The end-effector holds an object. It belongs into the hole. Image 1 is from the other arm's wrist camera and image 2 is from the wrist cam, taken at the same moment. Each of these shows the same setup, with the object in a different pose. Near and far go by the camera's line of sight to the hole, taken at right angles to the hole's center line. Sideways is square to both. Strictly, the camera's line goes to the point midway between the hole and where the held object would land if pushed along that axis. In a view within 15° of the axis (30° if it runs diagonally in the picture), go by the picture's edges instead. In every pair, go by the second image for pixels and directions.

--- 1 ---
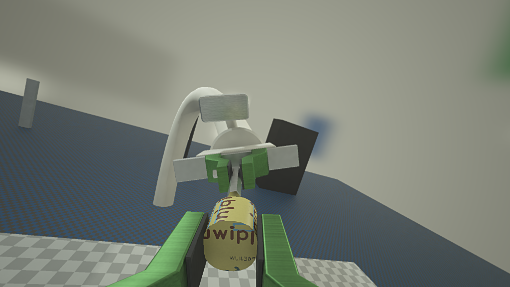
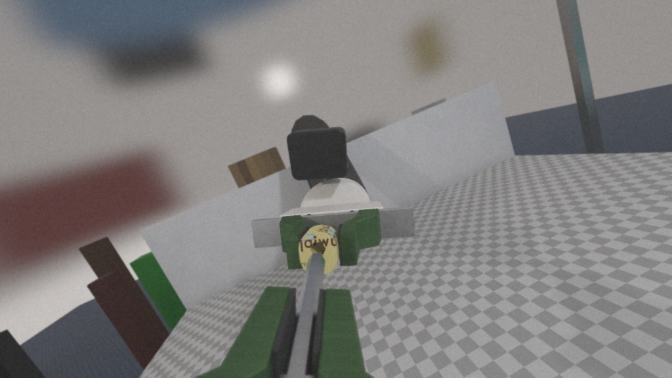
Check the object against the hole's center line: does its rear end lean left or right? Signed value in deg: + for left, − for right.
-8
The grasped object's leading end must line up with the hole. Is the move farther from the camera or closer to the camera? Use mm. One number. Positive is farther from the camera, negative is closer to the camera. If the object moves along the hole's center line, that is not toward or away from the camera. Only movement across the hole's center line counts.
+1
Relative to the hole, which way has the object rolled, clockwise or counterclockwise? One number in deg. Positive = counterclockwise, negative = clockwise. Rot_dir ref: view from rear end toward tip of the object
-8
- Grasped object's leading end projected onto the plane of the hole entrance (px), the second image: (321, 249)
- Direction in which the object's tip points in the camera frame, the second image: [0.01, -0.24, 0.97]

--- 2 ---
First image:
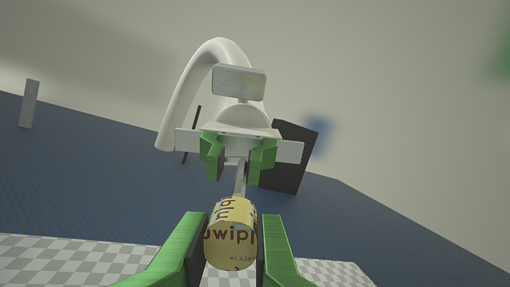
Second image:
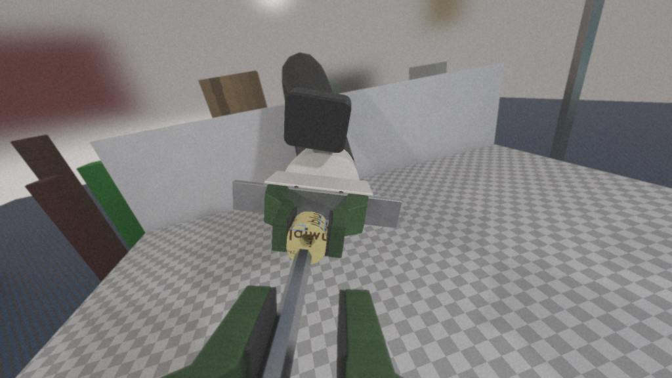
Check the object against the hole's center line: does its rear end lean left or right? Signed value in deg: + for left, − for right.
-1
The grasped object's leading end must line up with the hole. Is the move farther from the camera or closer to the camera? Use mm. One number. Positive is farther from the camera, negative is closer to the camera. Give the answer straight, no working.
0
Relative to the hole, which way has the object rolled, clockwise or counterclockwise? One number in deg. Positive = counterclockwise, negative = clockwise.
0
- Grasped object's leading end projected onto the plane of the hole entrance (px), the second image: (307, 241)
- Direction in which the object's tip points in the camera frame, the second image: [0.01, -0.29, 0.96]

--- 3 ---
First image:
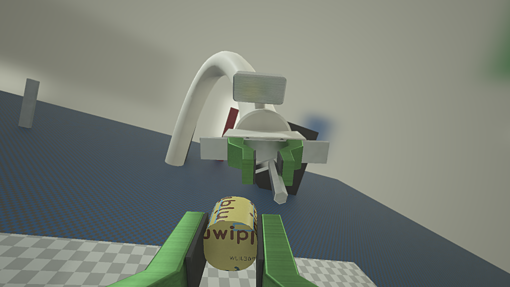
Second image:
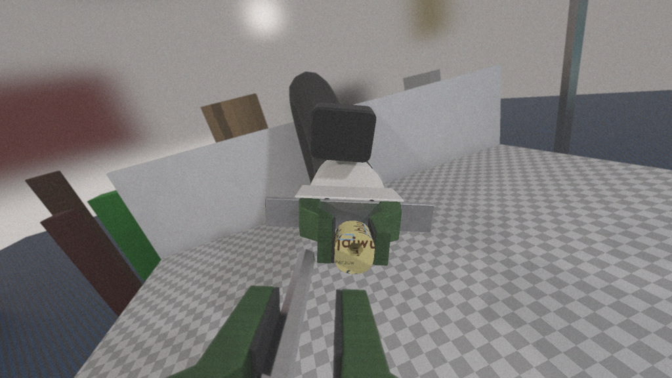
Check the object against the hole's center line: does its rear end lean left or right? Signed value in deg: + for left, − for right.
+1
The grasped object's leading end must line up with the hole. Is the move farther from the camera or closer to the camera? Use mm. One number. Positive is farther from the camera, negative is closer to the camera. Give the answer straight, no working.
+2
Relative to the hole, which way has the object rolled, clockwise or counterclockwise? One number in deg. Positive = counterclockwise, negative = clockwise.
-22
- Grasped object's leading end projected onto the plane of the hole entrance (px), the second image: (310, 244)
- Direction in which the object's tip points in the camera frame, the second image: [0.02, -0.28, 0.96]

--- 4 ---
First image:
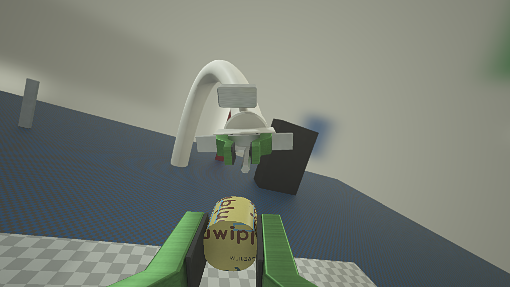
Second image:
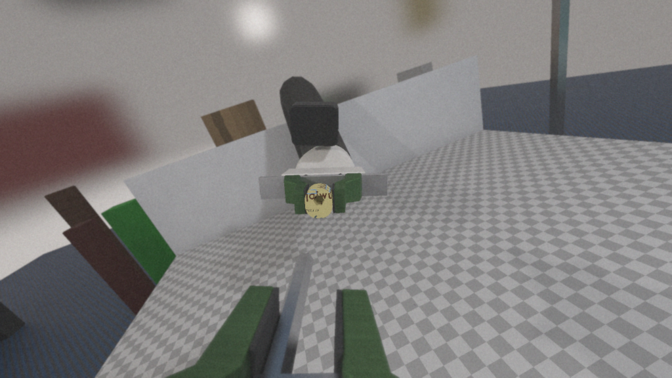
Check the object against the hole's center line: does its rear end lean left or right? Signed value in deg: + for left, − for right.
0
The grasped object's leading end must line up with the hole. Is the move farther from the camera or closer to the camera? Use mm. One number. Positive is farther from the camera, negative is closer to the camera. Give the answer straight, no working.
-8
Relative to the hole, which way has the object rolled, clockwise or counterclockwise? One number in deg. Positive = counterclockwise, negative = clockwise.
0
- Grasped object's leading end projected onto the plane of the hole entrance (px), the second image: (317, 210)
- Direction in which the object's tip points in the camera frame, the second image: [0.01, -0.24, 0.97]

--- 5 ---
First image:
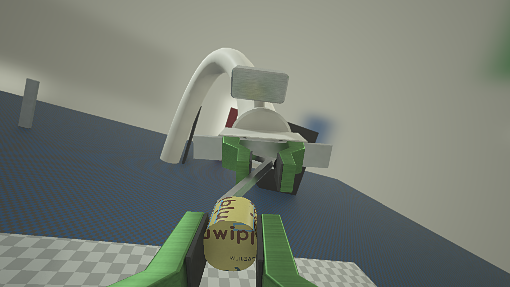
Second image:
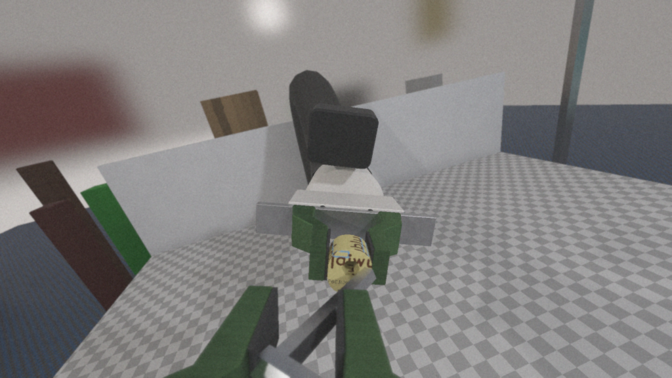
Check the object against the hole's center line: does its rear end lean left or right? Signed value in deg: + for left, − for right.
+28
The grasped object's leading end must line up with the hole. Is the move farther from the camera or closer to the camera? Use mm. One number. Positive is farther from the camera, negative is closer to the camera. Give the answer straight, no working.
-2
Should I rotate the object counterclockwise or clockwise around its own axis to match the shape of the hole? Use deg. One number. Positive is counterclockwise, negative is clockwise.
-2
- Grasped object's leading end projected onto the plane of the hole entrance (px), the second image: (367, 269)
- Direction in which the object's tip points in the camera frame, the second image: [0.50, -0.07, 0.86]
